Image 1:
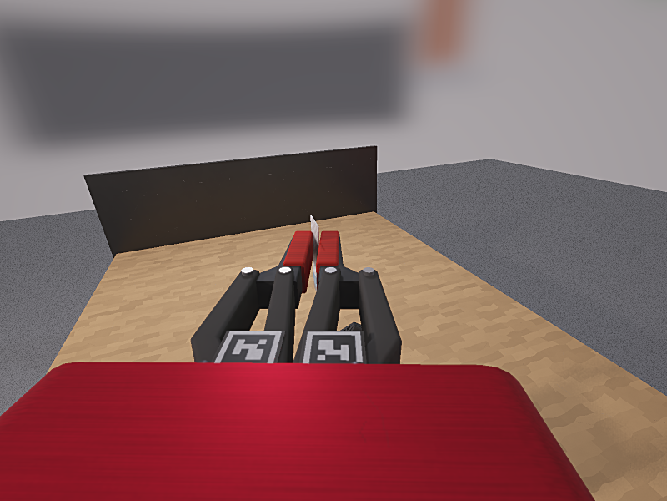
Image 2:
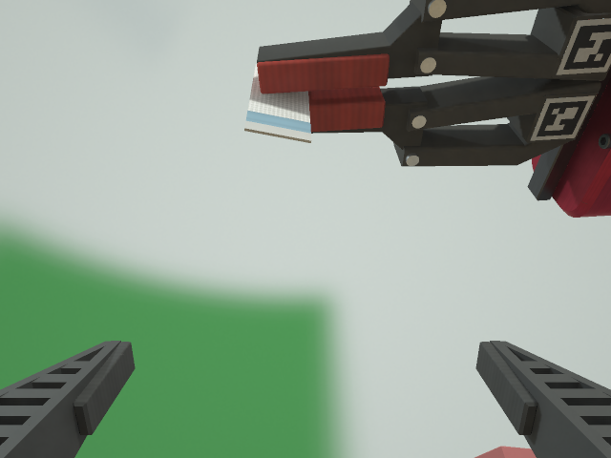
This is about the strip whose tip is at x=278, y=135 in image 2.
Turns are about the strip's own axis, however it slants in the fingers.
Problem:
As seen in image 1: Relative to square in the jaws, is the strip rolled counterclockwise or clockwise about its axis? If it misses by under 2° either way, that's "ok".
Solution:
Counterclockwise

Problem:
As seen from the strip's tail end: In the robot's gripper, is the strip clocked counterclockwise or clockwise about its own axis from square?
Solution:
Counterclockwise

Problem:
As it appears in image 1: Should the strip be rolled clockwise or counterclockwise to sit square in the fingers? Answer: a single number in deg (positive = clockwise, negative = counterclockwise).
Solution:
16
